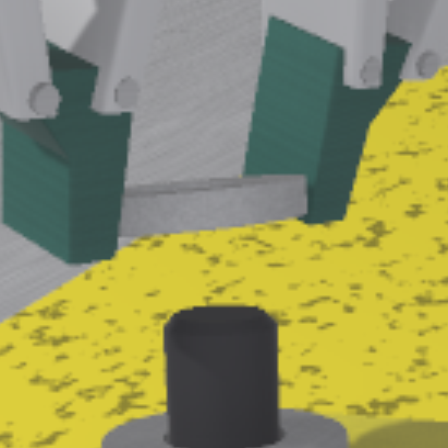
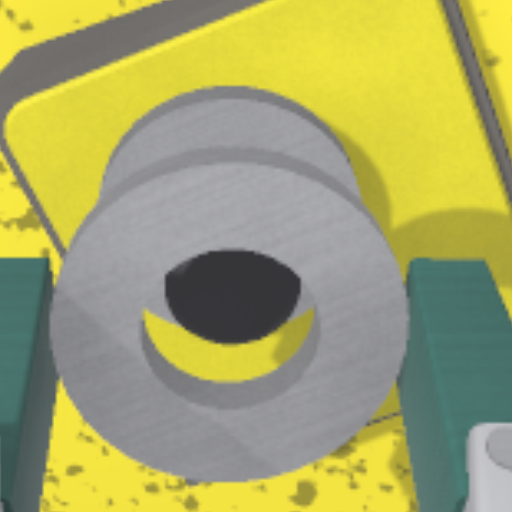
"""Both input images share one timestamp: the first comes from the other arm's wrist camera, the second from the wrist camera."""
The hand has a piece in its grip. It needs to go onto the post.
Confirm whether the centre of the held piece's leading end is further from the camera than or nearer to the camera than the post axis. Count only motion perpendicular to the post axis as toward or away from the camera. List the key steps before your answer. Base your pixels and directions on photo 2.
Photo 2: leading end at [229, 306], post at [232, 295]
Photo 1: leading end at [182, 223], post at [219, 313]
Let g be the gap along the axis, d the offset away from photo 2's camera, and s the offset to the right in photo 2
s ≈ -0.6 mm
In photo 2 it looks 1.4 mm out along the axis: 0.54 g + 0.84 d = 1.4
In photo 1 it looks 15.3 mm out along the axis: 0.98 g - 0.13 d + 0.13 s = 15.3
Solving: g = 14.7 mm, d = -7.8 mm
So: Nearer
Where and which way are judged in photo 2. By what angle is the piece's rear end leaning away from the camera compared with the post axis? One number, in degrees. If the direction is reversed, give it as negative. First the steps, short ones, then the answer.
If it were straight, the piece would be seen about 33° from end-on
It's seen about 28° from end-on
Its rear end leans 33 - 28 = 5° nearer to the camera, so its leading end points further from the camera
So: -5
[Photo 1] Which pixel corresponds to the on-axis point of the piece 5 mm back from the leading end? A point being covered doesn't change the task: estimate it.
[179, 194]
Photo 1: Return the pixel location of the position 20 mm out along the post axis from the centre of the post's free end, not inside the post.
[214, 194]
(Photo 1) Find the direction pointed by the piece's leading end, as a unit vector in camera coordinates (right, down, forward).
[0.08, 0.96, 0.28]
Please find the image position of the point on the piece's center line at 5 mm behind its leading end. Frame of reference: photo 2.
[230, 326]
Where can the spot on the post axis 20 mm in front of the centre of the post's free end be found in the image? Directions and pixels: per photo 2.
[236, 382]
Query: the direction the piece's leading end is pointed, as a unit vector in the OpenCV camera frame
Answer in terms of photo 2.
[-0.04, -0.30, 0.95]
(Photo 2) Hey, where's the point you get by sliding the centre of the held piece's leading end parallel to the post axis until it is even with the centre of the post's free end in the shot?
[227, 248]
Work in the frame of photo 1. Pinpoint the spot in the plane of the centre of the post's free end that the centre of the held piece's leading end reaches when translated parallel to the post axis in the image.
[186, 308]
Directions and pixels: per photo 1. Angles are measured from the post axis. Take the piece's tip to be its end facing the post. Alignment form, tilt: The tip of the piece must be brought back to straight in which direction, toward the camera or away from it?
The tip must be brought back 4° away from the camera.
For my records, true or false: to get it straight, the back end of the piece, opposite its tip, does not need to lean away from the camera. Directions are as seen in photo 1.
True
